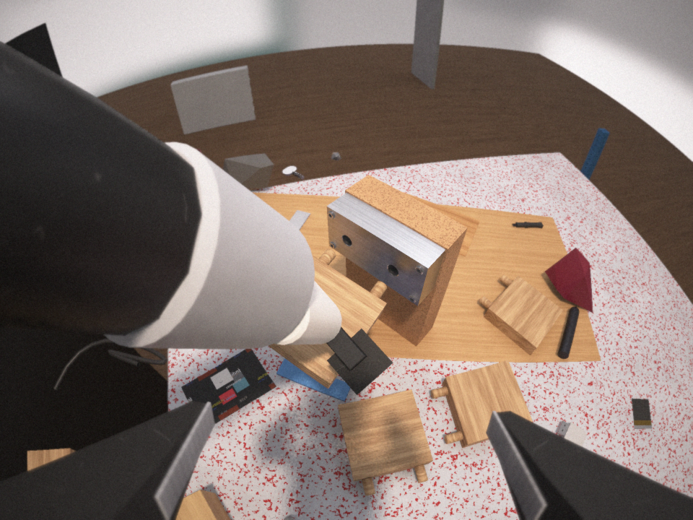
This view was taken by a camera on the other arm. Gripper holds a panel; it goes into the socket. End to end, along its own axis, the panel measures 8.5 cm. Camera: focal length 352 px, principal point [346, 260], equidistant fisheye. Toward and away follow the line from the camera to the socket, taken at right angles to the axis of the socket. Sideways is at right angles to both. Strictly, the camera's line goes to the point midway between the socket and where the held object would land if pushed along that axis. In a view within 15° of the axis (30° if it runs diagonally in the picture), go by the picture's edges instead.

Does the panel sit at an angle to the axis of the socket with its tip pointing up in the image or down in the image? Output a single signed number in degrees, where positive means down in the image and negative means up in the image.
-9
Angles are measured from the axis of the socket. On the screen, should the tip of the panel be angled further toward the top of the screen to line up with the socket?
No
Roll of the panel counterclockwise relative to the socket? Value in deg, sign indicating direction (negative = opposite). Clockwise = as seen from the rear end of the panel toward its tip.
-11
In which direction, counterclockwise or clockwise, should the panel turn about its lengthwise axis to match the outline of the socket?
Counterclockwise
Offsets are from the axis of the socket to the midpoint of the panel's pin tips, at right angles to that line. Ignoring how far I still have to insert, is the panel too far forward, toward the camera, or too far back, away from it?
It's too far back.
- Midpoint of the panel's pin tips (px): [356, 268]
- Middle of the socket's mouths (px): [369, 255]
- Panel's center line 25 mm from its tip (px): [337, 292]
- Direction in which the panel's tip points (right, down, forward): [0.55, -0.67, 0.49]
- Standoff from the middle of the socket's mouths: 14.6 mm
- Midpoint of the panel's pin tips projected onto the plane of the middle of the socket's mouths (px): [368, 257]
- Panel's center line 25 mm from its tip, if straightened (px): [333, 288]
